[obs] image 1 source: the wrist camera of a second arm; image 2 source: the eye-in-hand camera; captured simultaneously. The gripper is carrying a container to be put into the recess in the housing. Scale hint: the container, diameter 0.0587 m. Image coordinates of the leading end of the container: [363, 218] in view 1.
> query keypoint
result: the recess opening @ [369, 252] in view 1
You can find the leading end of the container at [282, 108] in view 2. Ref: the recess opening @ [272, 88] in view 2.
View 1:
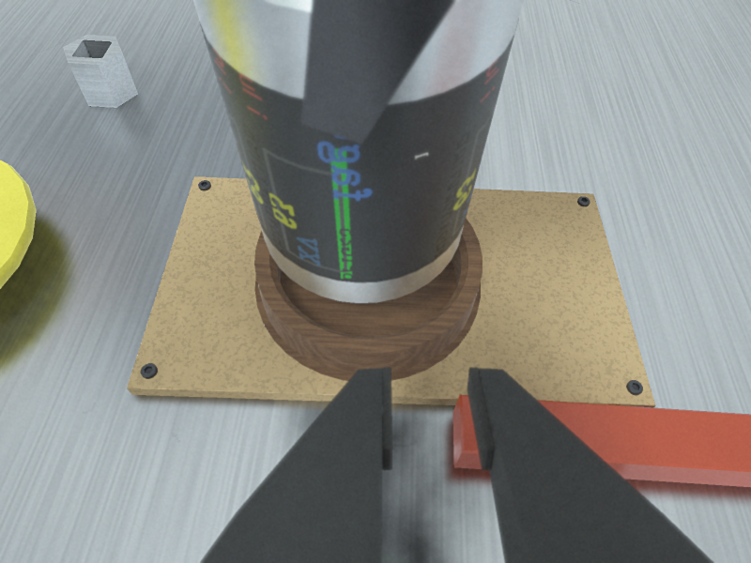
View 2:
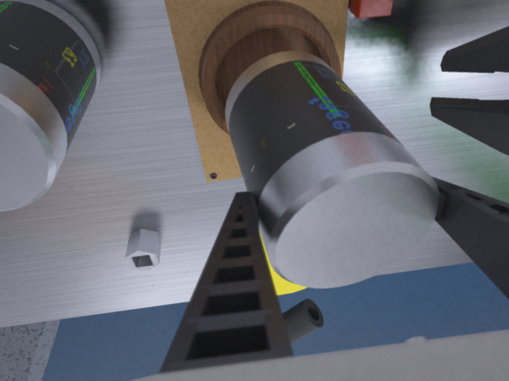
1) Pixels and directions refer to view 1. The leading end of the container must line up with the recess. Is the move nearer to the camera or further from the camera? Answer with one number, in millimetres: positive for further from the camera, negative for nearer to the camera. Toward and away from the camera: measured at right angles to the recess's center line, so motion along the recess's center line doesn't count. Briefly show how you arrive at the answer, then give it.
View 1: leading end at [363, 218], recess at [369, 252]
View 2: leading end at [282, 108], recess at [272, 88]
Let g be the gap along the axis, d the offset away from view 1's camera, and s the offset to the right in view 1
s ≈ -2.3 mm
In view 1 it looks 9.9 mm out along the axis: 0.62 g + 0.78 d + 0.01 s = 9.9
In view 2 it looks 1.3 mm across the axis (right is positive): -0.97 d + 0.23 s = 1.3
Solving: g = 18.4 mm, d = -1.9 mm
So: 1.9
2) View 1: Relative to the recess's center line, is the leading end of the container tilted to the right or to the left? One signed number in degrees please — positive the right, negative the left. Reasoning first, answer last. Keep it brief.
Leading end at [363, 218]
20 mm back along its center line: [362, 173]
If it were straight, that would be at [363, 168]
The difference has a component of 1.1 px to the left
At about 3.76 px/mm, that's 1.1 / 3.76 = 0.3 mm
Its tail end leans asin(0.3 / 20) = 1° that way, so its leading end points to the right
So: 1
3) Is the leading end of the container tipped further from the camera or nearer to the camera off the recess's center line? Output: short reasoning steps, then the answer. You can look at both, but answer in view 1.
Leading end at [363, 218]
20 mm back along its center line: [362, 173]
If it were straight, that would be at [363, 168]
The difference has a component of 5.2 px nearer to the camera
At about 2.61 px/mm, that's 5.2 / 2.61 = 2.0 mm
Its tail end leans asin(2.0 / 20) = 6° that way, so its leading end points further from the camera
So: further
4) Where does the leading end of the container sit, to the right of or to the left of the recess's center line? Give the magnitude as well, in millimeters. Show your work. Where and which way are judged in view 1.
Leading end at [363, 218], recess at [369, 252]
Gap along the axis ≈ 18.2 mm
Pushed straight in, it lands at [362, 256]
Its miss has a component of 7.0 px to the left
Scale that way ≈ 3.07 px/mm
Offset = 7.0 / 3.07 = 2.3 mm
So: left, 2.3 mm
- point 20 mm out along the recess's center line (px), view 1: [371, 210]
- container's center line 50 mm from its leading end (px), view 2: [317, 168]
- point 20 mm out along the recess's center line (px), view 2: [279, 106]
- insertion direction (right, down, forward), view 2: [-0.12, -0.65, 0.75]
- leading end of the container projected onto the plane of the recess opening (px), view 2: [276, 91]
